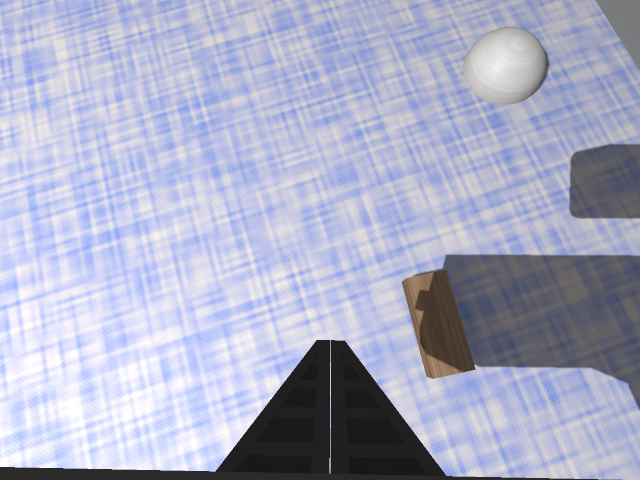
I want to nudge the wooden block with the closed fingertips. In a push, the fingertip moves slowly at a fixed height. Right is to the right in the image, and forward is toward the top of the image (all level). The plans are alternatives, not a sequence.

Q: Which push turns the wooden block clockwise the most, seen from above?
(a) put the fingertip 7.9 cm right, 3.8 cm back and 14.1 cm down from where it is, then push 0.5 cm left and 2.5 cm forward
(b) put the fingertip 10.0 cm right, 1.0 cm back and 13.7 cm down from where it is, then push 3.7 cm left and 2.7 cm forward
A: (b)

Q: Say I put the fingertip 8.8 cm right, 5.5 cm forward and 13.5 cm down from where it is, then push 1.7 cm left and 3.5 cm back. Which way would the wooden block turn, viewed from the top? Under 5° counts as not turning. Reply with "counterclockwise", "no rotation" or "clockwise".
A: counterclockwise

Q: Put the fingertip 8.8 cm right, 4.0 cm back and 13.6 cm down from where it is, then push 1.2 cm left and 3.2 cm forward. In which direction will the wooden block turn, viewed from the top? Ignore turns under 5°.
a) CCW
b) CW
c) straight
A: c

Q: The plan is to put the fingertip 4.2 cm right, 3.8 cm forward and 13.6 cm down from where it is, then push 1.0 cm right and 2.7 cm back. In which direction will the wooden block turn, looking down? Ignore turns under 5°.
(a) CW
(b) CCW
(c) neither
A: c

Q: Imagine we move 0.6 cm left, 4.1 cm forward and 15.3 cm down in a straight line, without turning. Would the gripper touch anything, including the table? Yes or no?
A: Yes

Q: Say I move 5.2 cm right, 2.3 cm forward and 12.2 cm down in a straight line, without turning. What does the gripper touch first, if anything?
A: Nothing
